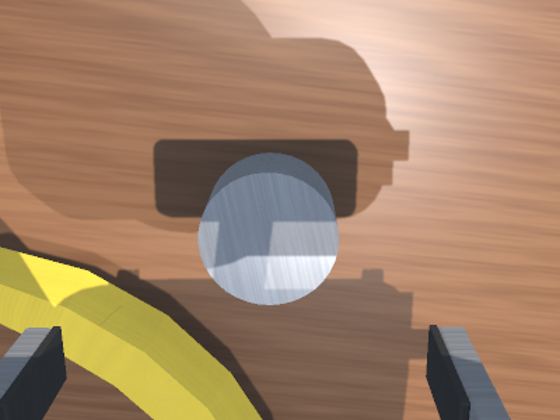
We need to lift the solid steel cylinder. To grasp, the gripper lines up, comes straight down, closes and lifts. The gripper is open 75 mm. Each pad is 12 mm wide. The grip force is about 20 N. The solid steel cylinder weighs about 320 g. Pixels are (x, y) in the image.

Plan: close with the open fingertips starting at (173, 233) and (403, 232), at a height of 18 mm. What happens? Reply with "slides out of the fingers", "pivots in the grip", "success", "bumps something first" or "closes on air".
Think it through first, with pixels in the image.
Way in: clear.
The fingers overlap it by 9 mm from their tips.
Width at the pads: 43 mm
Once gripped, the pads press on it head-on.
Weight: about 320 g
Center of mass: (270, 226), 1 mm horizontally from the middle of where it's gripped
The pads can hold that.
Answer: success
